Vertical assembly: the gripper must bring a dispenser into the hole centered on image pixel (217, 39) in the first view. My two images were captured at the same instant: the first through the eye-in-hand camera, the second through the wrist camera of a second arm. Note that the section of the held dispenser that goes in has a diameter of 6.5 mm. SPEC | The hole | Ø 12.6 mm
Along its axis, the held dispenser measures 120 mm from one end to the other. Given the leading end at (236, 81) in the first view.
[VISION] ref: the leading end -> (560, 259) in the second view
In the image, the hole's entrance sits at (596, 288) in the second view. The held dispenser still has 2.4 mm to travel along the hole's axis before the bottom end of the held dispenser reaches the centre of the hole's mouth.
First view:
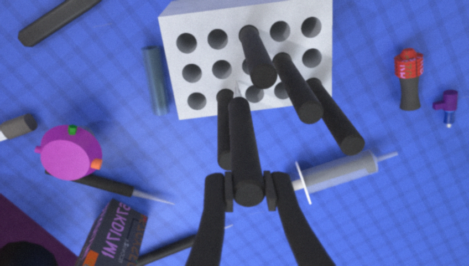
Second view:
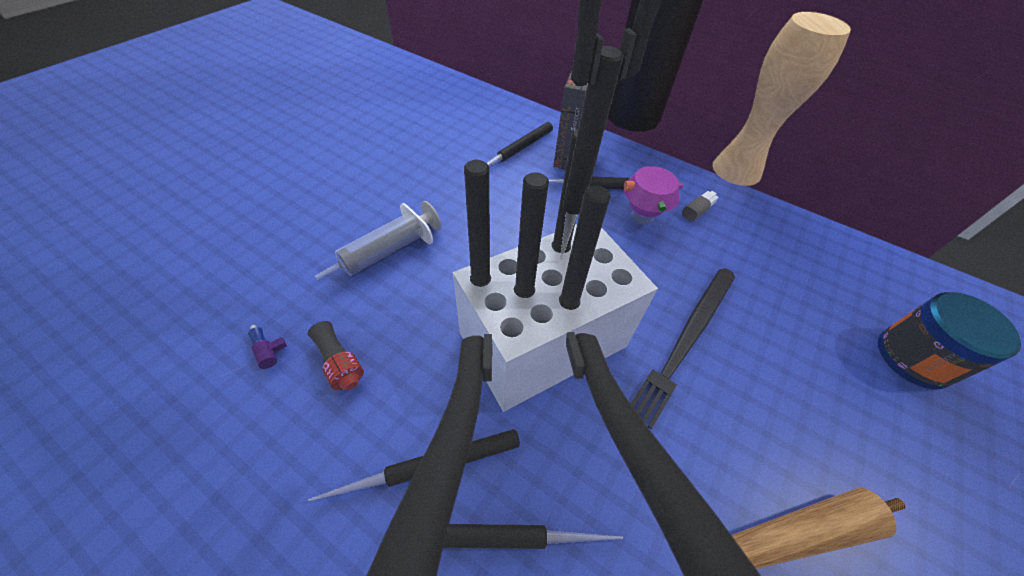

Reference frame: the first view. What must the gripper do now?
Move the dispenser 9 mm left and 26 mm towards the camera. Then guide it straight in.

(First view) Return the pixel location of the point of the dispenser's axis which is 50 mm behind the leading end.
(239, 112)

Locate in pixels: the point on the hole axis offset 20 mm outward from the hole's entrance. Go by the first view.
(217, 47)

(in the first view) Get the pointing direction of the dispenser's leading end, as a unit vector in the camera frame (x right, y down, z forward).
[-0.04, -0.44, 0.90]

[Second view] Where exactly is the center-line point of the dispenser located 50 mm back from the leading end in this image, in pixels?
(575, 196)

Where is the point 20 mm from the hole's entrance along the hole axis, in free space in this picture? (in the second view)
(603, 266)

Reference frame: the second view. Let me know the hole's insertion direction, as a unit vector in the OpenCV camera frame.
[-0.05, 0.60, 0.80]

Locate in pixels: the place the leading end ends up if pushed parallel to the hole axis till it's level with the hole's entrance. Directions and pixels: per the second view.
(560, 262)

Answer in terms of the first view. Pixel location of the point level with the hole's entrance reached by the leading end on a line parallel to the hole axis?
(235, 79)
